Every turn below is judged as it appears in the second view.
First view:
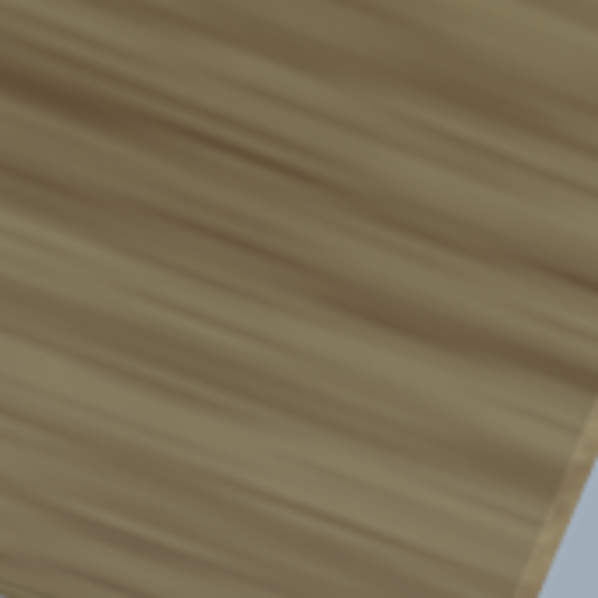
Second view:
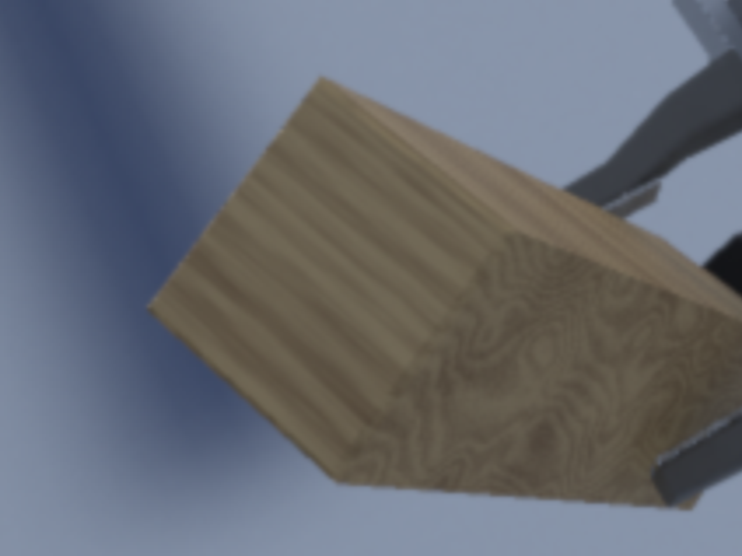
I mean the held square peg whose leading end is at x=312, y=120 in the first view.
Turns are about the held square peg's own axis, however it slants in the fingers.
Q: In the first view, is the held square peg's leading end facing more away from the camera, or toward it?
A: Away
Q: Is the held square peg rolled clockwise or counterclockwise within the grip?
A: Counterclockwise
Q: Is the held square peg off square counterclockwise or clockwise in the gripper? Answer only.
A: Counterclockwise
